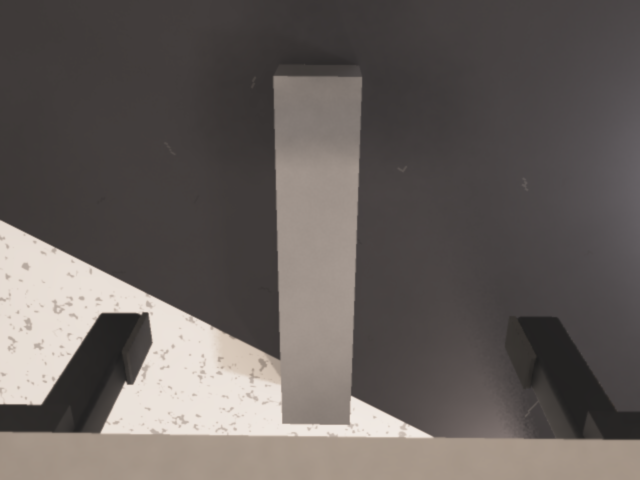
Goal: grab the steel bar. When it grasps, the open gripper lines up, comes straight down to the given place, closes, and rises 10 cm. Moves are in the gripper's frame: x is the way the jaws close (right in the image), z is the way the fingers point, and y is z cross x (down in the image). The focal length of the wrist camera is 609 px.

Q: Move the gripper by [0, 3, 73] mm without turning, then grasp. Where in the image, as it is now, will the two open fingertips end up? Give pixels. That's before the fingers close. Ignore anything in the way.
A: [205, 225] and [451, 227]

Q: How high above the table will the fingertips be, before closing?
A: 30 mm

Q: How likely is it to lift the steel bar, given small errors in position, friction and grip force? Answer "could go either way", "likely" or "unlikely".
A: unlikely

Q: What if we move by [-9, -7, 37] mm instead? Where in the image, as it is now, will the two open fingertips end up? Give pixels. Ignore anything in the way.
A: [150, 240] and [445, 242]

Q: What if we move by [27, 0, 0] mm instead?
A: [256, 328] and [613, 332]

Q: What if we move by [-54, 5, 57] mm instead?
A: [40, 247] and [300, 249]
